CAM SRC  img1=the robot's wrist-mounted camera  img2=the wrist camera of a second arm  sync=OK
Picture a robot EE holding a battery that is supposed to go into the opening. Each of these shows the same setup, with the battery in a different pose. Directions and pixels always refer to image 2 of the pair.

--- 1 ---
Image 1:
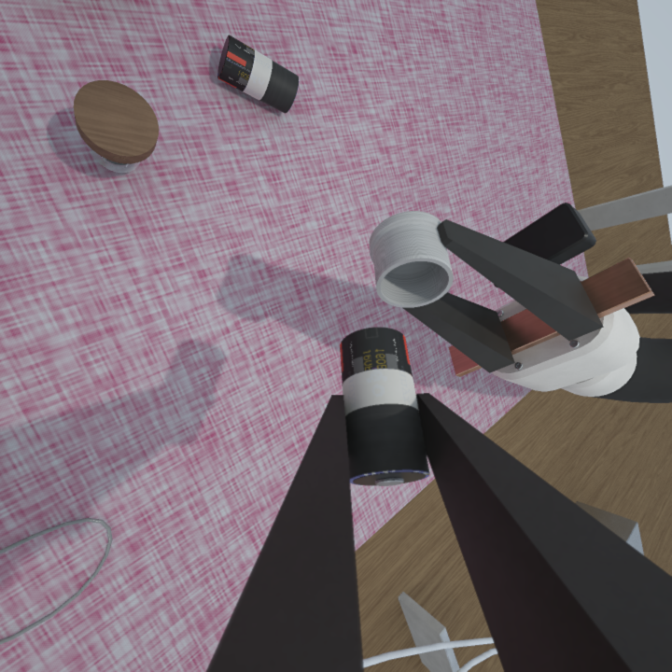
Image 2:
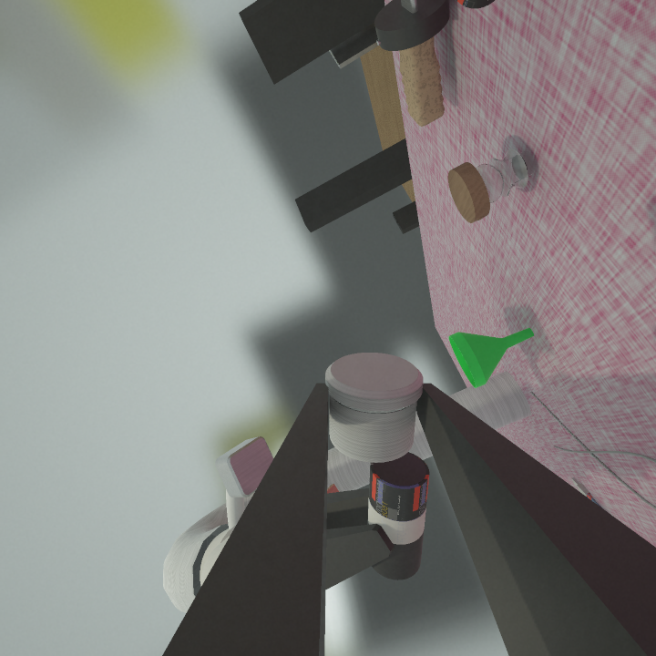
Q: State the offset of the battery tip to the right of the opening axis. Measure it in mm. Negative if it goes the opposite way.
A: 12.3
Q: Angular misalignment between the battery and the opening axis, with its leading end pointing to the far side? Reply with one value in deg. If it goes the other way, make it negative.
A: 3
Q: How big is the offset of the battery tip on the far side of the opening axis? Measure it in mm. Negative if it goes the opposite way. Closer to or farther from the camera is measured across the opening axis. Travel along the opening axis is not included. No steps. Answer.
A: 15.2

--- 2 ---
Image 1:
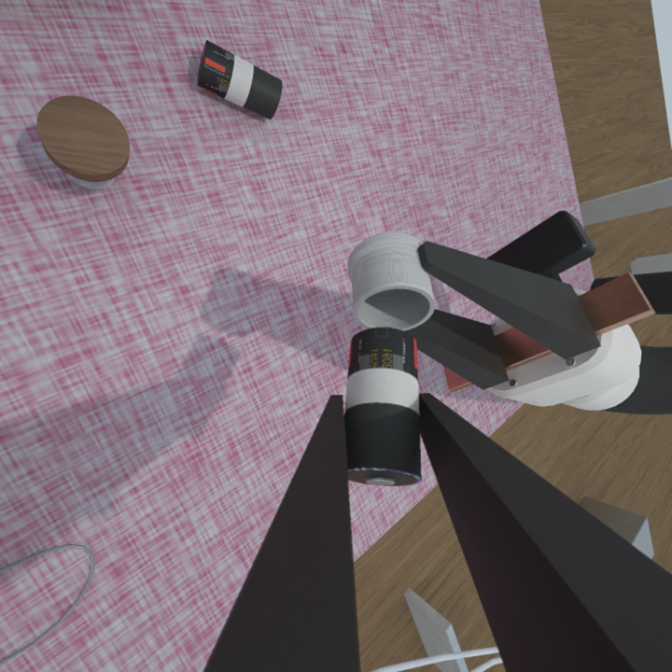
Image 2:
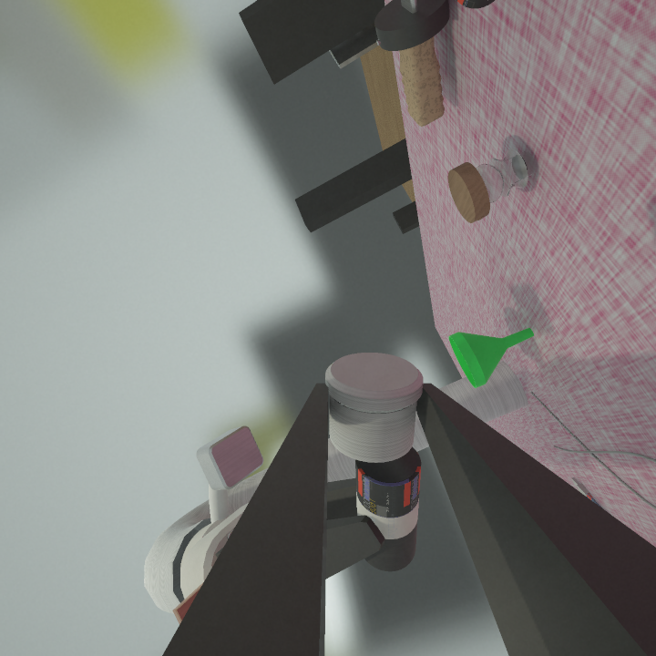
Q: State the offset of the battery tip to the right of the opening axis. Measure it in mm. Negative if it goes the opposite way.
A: 7.0
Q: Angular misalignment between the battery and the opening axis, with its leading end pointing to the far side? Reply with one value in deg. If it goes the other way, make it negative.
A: -5
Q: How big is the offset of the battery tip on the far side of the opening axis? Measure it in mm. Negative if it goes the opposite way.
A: 1.5

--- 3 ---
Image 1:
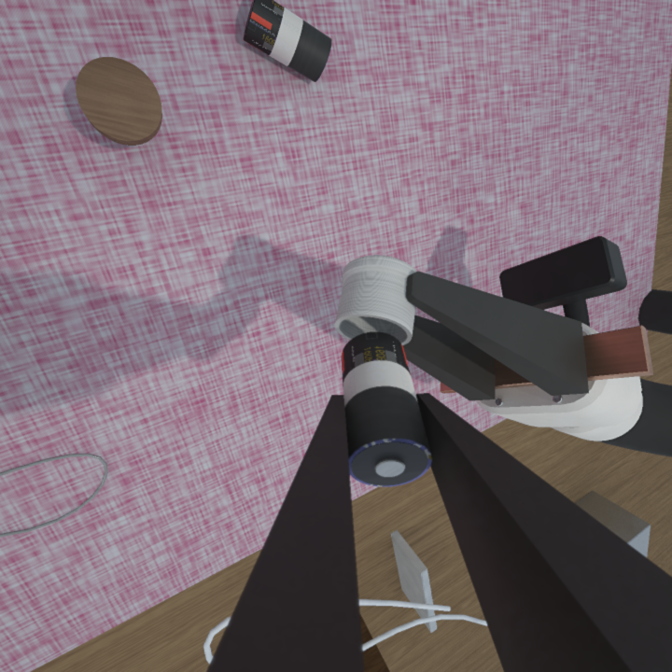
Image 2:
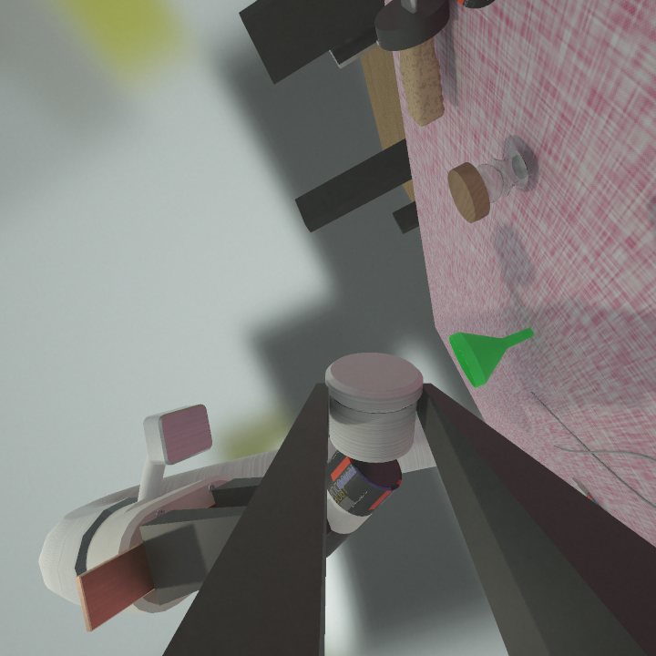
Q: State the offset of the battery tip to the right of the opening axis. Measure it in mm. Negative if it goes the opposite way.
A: 1.8
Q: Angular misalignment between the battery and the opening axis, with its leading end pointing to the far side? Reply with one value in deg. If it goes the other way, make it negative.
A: -4
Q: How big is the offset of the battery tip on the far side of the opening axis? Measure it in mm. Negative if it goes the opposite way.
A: -2.9
